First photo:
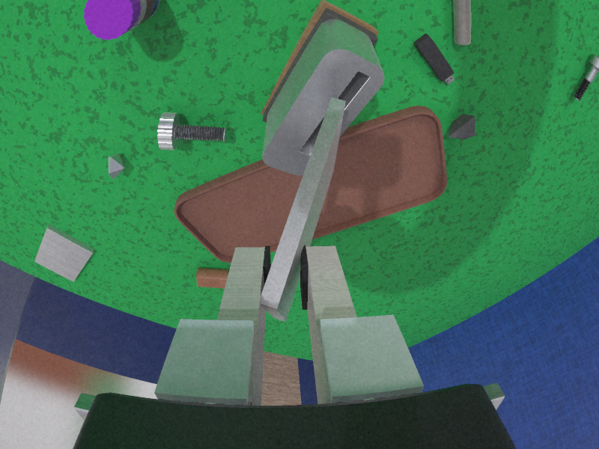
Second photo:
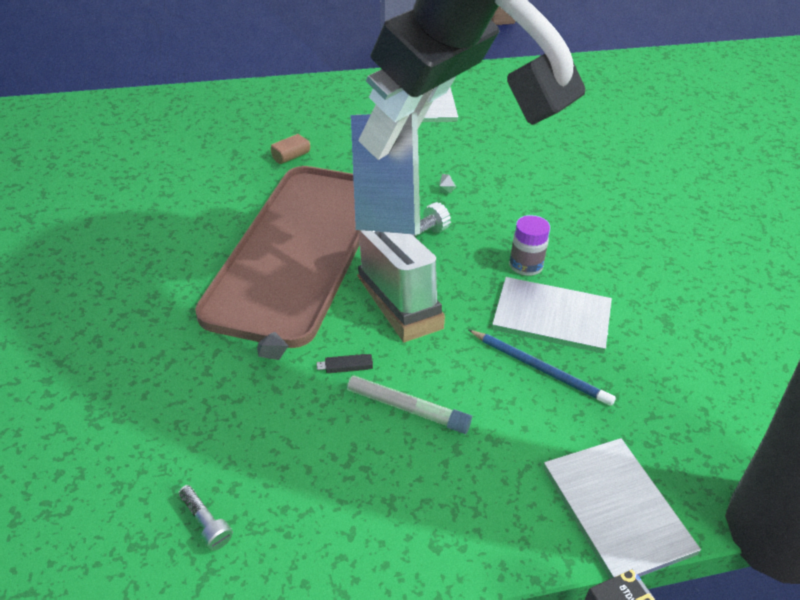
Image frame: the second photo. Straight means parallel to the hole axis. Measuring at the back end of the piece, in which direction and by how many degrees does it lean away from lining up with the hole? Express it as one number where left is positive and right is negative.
-2°
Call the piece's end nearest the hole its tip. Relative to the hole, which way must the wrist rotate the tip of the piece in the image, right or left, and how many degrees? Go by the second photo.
Right, 2 degrees
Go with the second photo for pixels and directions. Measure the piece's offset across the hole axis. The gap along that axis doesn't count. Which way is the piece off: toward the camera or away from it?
Away from the camera, 3 mm.
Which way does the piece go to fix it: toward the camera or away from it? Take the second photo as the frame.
Toward the camera, 3 mm.
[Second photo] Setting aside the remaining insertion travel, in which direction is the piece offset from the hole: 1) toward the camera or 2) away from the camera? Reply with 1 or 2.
2
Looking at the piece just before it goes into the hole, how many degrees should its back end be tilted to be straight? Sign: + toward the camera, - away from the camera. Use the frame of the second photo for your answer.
+21°
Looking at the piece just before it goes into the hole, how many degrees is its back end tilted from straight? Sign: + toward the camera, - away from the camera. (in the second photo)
-21°
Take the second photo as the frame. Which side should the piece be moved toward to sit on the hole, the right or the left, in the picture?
right
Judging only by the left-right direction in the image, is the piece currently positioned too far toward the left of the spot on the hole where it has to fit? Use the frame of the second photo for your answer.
Yes
